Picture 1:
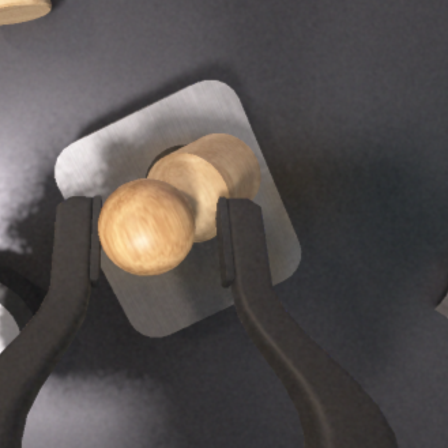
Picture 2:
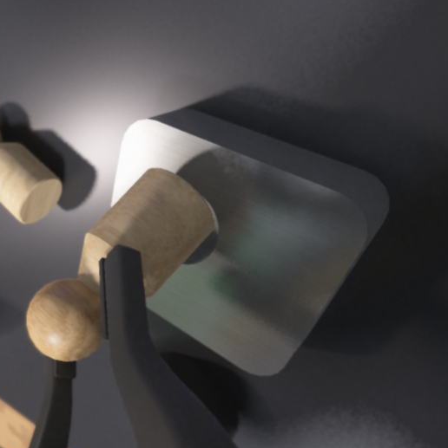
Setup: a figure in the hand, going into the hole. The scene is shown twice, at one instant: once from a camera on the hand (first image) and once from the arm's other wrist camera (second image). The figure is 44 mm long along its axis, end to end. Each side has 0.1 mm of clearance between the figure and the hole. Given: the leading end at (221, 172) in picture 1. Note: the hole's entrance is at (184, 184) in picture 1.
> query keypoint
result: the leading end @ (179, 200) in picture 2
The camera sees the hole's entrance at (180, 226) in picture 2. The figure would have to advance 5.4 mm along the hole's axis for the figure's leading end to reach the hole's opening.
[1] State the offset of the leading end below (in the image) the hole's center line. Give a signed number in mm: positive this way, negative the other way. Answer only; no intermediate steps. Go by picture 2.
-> -5.3
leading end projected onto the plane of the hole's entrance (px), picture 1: (217, 170)
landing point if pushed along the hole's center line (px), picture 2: (192, 193)
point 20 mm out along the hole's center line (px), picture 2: (129, 257)
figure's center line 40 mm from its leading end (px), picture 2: (54, 334)

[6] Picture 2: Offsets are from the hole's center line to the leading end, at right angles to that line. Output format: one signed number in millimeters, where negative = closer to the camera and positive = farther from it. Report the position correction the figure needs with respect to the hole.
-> 7.4

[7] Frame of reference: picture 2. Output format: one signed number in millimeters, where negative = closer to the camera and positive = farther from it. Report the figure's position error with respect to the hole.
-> -7.4
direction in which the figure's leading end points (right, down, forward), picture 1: [0.49, -0.34, 0.80]

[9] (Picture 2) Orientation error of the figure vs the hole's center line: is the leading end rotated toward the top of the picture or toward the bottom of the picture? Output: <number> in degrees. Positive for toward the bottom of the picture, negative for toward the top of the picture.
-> -17

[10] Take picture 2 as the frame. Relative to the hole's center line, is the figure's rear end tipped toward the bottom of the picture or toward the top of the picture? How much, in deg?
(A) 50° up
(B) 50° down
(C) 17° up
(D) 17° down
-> D

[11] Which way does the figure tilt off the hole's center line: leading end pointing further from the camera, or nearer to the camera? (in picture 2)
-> nearer
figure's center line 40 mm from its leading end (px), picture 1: (134, 236)

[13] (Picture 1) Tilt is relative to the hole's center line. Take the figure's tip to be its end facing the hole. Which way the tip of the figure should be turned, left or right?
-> It should be turned to the left.

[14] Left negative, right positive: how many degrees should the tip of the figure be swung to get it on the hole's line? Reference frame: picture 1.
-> -34°

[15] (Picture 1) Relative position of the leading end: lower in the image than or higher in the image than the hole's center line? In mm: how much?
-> higher, 3.5 mm
